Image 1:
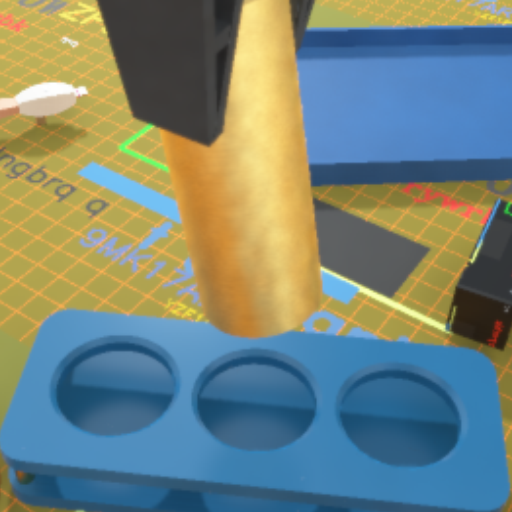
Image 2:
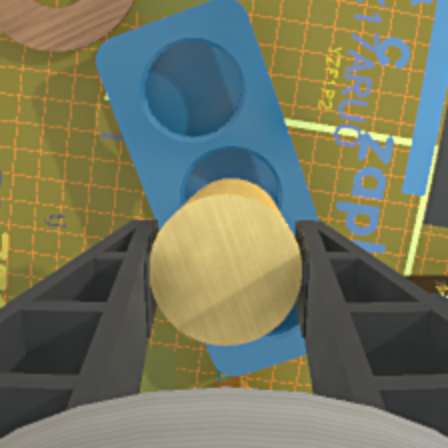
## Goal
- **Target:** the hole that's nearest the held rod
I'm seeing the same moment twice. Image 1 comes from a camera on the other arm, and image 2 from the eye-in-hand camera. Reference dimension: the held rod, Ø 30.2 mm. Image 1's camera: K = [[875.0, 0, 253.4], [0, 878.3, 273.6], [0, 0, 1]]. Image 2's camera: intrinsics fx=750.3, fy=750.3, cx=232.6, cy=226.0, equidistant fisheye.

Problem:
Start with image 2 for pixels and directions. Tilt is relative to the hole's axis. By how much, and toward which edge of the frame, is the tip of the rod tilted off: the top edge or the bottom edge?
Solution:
10° toward the bottom edge
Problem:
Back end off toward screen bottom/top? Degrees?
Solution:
Toward screen top, 10°
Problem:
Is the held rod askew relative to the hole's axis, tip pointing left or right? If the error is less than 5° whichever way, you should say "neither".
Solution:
neither
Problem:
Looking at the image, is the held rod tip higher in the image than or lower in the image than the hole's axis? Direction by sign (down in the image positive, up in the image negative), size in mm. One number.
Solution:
0
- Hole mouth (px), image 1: (257, 397)
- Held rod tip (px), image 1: (261, 294)
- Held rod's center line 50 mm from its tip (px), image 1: (230, 116)
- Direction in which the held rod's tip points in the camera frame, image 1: [0.14, 0.76, 0.64]
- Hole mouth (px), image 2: (231, 196)
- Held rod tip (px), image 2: (231, 228)
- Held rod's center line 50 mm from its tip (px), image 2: (228, 251)
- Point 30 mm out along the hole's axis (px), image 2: (231, 219)
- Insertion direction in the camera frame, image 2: [0.00, -0.28, 0.96]
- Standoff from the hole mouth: 40 mm
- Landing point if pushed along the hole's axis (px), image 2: (231, 196)
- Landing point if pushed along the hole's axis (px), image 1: (256, 397)
